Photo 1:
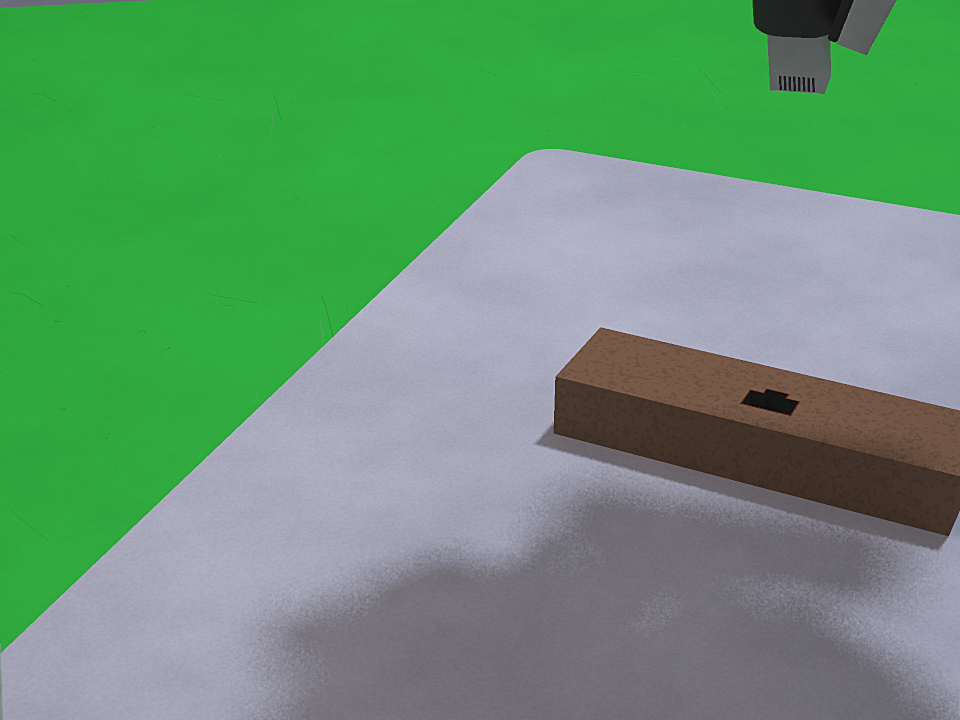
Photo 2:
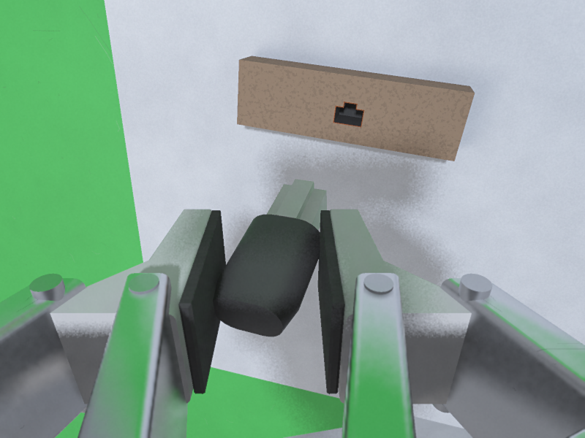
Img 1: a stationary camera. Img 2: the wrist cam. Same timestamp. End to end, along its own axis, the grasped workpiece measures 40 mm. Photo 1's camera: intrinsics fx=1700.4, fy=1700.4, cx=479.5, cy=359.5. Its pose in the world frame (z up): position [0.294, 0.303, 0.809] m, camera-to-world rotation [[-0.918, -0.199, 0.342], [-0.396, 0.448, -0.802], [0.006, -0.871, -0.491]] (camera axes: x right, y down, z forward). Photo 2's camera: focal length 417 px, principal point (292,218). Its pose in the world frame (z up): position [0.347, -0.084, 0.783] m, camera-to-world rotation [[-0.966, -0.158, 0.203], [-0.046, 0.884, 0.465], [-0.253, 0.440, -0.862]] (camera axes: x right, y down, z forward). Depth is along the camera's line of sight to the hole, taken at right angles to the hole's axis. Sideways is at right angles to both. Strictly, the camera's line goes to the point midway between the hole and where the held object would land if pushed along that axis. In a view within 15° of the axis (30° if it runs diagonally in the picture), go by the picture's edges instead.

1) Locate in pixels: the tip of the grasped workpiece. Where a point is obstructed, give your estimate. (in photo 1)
(800,84)
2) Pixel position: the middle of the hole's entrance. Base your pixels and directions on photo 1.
(770,402)
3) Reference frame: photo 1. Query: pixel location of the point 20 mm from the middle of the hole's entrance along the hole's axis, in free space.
(778,328)
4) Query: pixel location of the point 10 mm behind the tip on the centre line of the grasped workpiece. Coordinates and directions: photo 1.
(799,43)
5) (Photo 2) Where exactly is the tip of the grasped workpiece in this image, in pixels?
(305,196)
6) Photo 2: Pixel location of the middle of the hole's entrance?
(348,116)
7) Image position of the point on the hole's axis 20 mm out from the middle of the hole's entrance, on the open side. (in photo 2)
(341,128)
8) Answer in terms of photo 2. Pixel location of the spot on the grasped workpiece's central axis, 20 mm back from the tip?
(280,248)
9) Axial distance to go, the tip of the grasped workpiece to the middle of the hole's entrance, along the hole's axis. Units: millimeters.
80 mm
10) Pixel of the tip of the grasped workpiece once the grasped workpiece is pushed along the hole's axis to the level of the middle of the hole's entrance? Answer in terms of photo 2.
(347,123)
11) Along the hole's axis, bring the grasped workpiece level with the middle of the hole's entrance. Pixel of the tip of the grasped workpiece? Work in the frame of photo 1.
(766,408)
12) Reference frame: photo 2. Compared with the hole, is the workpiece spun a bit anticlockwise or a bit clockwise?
anticlockwise
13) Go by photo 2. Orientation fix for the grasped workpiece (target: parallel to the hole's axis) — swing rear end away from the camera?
no
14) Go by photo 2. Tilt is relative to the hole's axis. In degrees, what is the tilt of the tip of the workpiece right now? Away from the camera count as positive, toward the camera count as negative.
-15°
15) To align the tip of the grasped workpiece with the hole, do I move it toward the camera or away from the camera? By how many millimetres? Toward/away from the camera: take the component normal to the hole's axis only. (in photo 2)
3 mm toward
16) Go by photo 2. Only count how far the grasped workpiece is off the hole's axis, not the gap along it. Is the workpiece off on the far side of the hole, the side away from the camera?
Yes
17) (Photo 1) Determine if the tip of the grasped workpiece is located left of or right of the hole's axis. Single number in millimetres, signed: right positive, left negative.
-1
